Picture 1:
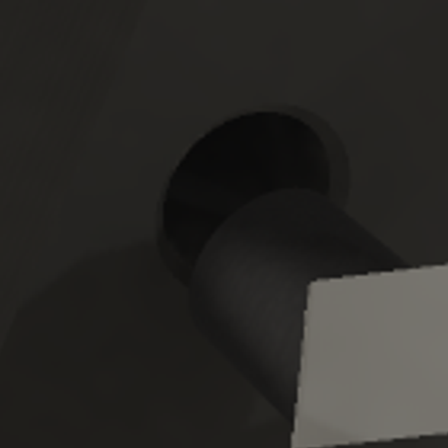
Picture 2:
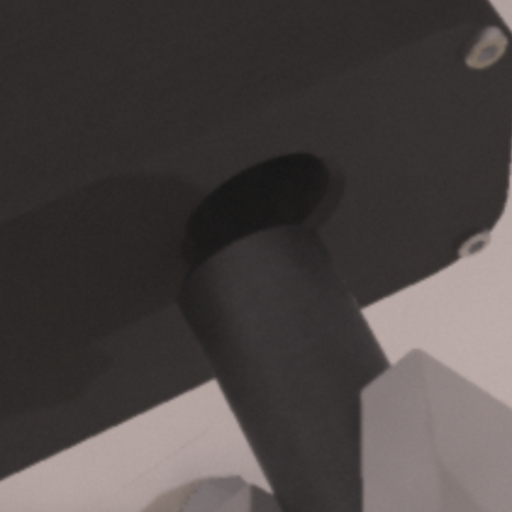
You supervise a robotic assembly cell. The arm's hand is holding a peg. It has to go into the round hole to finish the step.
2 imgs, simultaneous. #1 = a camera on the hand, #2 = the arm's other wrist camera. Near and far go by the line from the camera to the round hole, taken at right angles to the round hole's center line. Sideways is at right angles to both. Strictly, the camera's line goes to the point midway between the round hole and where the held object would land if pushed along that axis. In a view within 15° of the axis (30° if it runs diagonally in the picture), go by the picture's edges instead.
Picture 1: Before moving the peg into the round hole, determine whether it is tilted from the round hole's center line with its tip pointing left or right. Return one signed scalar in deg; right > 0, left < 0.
-3
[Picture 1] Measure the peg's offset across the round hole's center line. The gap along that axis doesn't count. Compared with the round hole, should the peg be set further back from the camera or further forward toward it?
Further forward
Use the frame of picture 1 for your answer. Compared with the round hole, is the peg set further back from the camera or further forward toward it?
Further back
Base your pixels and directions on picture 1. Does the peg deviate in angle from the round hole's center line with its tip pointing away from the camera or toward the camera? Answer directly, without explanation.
toward
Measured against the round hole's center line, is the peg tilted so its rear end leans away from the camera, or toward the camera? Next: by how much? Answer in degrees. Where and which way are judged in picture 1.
5° away
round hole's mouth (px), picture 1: x=255, y=203
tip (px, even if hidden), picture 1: x=258, y=260
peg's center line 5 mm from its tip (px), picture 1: x=286, y=285
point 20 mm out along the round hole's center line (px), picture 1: x=355, y=301
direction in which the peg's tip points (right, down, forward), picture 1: [-0.60, -0.45, 0.66]
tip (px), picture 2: x=241, y=257
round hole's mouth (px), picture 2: x=264, y=215
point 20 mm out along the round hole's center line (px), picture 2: x=342, y=352
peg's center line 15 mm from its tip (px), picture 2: x=300, y=366
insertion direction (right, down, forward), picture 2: [-0.46, -0.77, 0.44]
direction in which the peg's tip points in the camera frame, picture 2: [-0.46, -0.82, 0.34]
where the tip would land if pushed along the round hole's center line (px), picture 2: x=229, y=234
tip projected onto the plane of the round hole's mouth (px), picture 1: x=243, y=245
